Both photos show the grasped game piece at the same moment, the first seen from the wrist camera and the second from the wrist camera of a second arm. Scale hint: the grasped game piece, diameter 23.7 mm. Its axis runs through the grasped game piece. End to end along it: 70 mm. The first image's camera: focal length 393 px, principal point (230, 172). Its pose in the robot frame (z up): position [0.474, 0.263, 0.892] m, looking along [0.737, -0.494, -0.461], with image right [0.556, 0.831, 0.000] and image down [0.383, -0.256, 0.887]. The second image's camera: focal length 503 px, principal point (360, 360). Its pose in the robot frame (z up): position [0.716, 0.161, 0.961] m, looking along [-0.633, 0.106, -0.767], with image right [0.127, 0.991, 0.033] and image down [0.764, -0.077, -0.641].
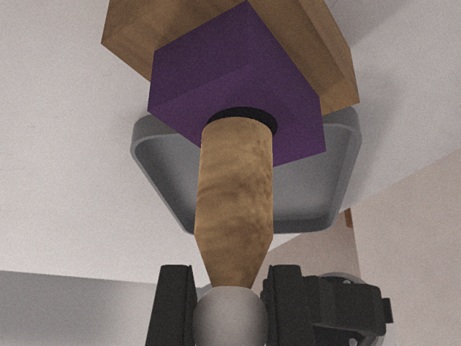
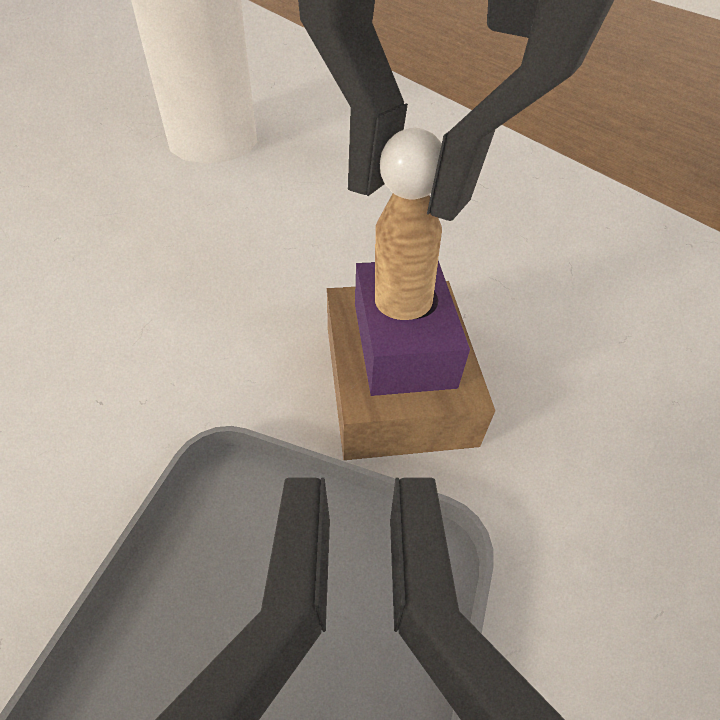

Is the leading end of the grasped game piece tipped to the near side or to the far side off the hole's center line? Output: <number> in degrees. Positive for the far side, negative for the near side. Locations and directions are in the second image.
1.2

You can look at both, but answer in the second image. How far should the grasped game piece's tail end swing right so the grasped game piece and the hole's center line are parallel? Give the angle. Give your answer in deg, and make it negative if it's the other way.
2.6

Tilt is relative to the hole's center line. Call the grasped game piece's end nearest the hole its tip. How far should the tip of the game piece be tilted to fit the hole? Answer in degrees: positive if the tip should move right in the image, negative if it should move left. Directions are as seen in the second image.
-2.6°

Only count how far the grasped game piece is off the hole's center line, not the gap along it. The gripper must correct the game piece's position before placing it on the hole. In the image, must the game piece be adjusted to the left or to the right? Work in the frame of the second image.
To the right

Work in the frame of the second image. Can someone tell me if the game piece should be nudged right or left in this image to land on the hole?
It should be nudged right.

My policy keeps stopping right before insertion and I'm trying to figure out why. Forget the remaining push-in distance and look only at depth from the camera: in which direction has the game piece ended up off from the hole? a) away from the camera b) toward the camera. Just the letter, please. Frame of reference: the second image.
b

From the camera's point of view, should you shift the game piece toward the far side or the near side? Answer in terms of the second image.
The far side
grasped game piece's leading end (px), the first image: (237, 135)
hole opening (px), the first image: (241, 128)
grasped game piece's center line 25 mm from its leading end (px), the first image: (234, 204)
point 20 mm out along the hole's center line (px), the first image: (242, 182)
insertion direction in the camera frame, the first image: [0.00, -0.89, 0.46]
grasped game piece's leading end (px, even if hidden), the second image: (403, 299)
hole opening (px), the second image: (409, 298)
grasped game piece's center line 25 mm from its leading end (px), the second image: (407, 251)
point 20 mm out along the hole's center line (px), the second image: (415, 260)
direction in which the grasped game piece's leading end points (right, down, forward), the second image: [0.02, 0.63, 0.78]
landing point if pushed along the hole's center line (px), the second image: (403, 301)
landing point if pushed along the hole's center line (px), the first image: (237, 133)
